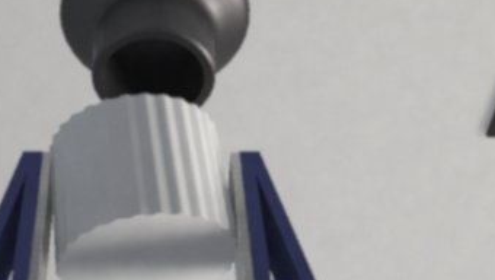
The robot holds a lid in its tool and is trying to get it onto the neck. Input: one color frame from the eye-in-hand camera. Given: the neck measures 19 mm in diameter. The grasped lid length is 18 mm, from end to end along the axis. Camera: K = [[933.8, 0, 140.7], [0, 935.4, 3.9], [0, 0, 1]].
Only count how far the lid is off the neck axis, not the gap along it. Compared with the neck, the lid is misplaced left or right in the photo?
Left
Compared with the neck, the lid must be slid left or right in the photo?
Right
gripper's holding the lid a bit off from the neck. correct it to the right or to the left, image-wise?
to the right
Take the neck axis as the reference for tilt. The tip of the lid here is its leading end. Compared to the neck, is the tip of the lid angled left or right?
Left.
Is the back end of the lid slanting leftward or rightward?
It slants rightward.
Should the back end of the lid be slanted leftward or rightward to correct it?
It should be slanted leftward.
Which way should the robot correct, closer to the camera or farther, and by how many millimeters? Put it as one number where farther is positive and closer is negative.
-3.1 mm
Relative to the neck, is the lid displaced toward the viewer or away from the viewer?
Away from the viewer
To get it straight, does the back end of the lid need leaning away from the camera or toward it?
Toward the camera
